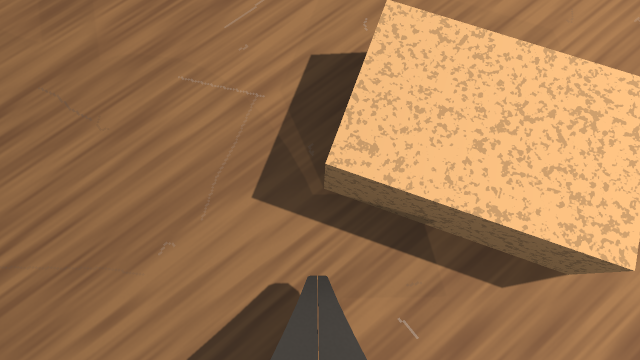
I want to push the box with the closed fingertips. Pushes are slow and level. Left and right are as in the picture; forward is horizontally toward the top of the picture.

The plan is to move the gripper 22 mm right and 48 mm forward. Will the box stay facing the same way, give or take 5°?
No
